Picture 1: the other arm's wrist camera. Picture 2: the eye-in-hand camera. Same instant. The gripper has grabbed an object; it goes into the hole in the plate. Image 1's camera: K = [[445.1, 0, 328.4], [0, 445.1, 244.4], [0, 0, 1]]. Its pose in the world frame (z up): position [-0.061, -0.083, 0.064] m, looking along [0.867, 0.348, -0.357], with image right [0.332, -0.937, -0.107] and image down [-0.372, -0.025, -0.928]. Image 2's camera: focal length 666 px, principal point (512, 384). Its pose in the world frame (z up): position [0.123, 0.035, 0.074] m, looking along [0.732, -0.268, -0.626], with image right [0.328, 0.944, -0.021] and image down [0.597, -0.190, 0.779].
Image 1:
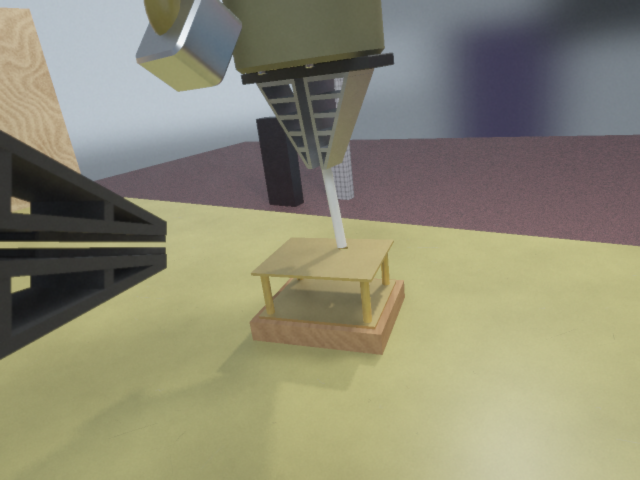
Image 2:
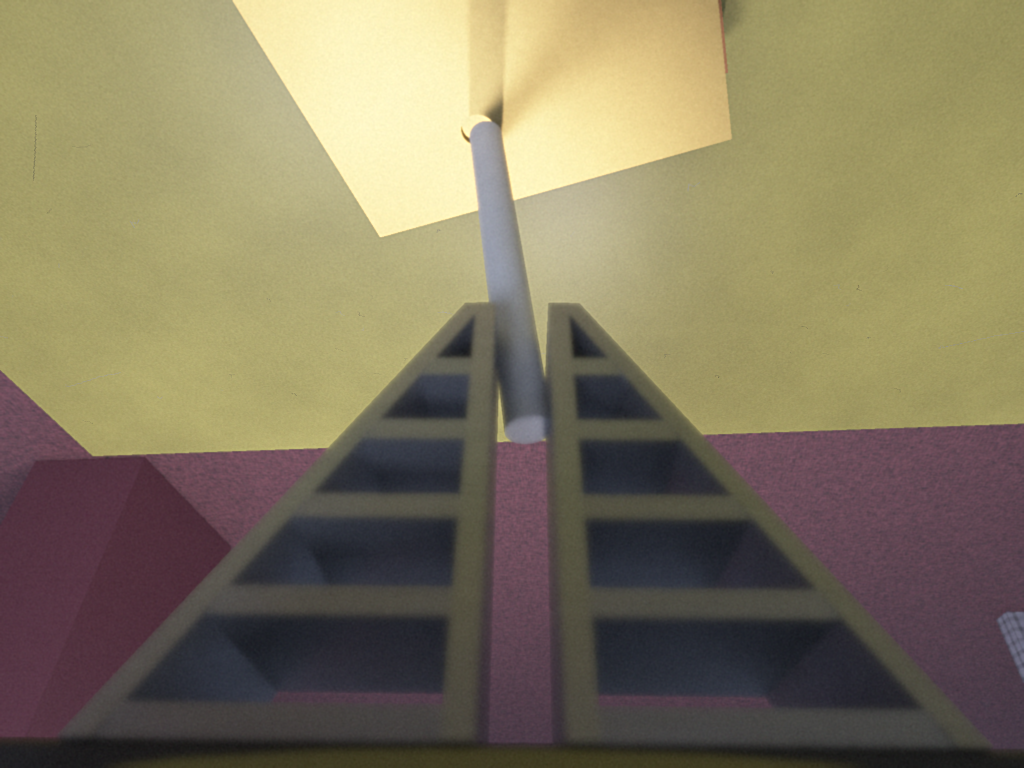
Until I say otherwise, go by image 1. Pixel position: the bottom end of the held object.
(342, 246)
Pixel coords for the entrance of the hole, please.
(343, 248)
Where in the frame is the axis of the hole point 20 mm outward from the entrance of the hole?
(340, 217)
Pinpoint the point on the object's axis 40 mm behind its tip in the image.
(329, 184)
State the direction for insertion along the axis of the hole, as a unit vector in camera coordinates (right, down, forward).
[0.11, 0.93, 0.36]
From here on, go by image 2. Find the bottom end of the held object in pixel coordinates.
(485, 135)
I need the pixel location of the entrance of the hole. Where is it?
(477, 130)
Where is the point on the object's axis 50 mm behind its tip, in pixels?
(515, 339)
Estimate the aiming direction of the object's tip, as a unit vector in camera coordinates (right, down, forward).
[-0.11, -0.78, 0.61]
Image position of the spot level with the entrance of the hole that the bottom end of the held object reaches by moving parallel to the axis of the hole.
(485, 134)
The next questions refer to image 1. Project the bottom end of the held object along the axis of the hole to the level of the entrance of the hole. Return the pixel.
(342, 247)
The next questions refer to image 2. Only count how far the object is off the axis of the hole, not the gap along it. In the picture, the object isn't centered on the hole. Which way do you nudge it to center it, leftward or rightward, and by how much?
Leftward, 1.5 mm
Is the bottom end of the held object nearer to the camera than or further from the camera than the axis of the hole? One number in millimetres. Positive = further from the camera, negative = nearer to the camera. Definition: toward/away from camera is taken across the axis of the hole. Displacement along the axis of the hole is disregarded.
0.6
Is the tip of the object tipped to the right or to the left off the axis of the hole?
left
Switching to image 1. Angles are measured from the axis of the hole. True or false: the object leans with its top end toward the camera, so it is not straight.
False
